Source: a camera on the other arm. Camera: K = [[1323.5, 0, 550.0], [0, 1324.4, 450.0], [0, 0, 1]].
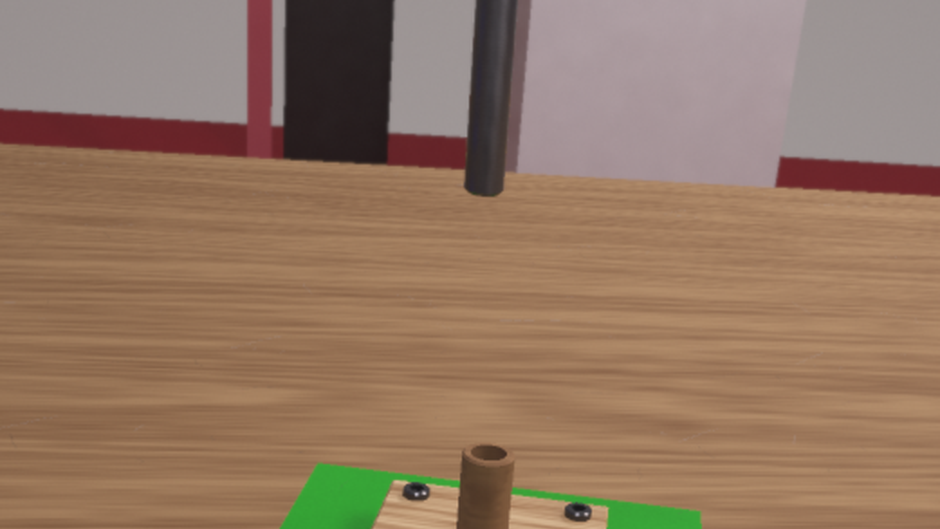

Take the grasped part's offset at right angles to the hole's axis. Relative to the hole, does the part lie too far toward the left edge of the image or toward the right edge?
It lies too far toward the left edge.

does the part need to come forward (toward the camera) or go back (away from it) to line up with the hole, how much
back, 8.5 mm

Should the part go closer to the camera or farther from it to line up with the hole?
Farther

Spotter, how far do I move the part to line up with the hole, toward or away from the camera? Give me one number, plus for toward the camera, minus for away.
-8.5 mm
